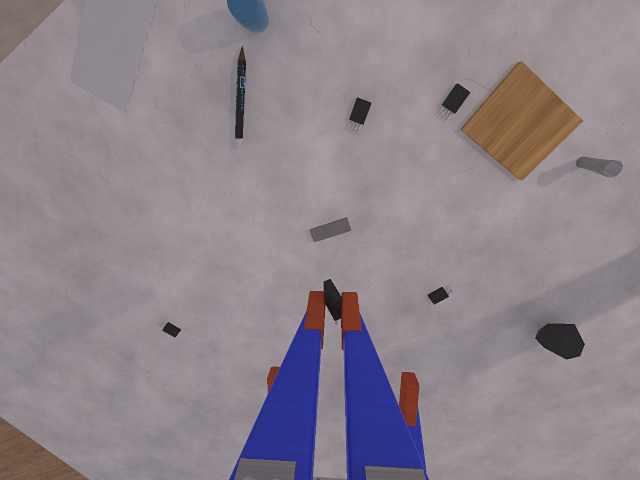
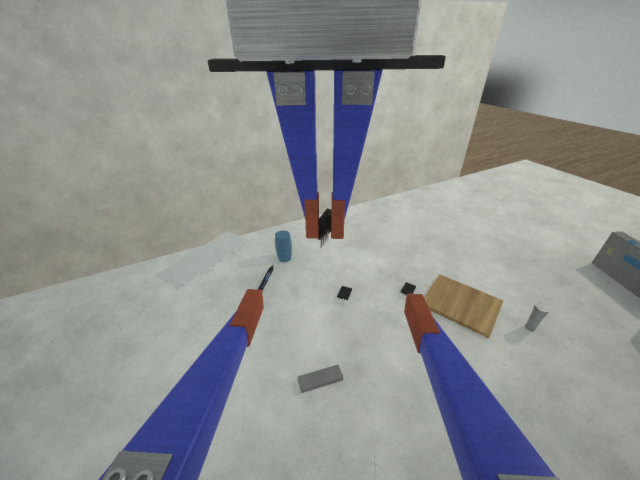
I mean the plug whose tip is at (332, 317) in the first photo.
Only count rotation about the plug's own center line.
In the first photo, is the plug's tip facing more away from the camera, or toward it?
away
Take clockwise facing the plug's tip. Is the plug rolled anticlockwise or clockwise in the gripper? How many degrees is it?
clockwise, 27°
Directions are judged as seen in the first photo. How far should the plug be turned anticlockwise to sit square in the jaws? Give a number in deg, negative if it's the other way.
-27
